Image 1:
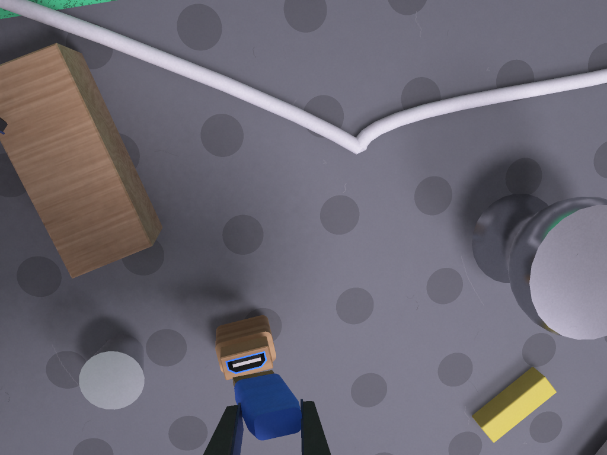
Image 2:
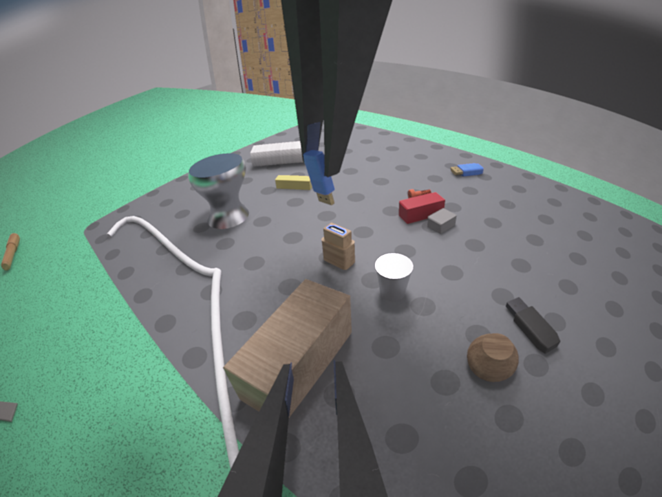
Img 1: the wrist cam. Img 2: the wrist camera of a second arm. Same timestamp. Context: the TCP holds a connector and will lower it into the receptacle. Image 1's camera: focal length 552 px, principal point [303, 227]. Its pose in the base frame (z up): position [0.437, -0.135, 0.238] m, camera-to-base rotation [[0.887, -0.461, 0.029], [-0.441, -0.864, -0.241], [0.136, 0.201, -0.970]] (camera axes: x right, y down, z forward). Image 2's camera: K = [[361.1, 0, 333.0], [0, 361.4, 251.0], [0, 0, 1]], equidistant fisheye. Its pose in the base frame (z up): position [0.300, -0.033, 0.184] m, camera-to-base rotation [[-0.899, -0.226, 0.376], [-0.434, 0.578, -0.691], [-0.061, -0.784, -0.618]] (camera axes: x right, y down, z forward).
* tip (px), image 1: [253, 379]
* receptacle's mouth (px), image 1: [246, 363]
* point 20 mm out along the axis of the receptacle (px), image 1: [249, 387]
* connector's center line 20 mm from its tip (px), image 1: [265, 401]
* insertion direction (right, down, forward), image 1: [-0.14, -0.20, 0.97]
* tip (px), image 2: [327, 202]
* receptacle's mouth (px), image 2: [337, 229]
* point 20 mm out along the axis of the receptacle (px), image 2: [335, 205]
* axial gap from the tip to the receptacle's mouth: 25 mm
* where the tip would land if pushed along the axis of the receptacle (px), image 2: [329, 231]
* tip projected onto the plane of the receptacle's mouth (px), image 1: [250, 349]

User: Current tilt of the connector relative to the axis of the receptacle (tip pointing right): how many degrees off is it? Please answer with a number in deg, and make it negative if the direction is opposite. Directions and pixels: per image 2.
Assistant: 11

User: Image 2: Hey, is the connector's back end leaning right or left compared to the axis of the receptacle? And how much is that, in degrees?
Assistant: left, 11°

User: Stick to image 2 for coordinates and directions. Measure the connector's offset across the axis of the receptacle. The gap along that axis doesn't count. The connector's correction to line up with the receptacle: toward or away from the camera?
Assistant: Away

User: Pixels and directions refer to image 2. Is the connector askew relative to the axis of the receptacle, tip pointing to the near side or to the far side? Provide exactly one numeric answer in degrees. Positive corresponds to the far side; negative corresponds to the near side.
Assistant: -3

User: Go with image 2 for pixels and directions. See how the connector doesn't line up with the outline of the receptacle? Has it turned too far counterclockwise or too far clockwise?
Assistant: clockwise

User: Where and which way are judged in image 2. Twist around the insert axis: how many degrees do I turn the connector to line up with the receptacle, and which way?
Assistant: 8°, counterclockwise

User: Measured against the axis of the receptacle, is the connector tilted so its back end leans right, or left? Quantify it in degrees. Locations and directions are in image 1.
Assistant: right, 9°

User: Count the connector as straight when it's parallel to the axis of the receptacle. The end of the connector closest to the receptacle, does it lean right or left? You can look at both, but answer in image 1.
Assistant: It leans left.
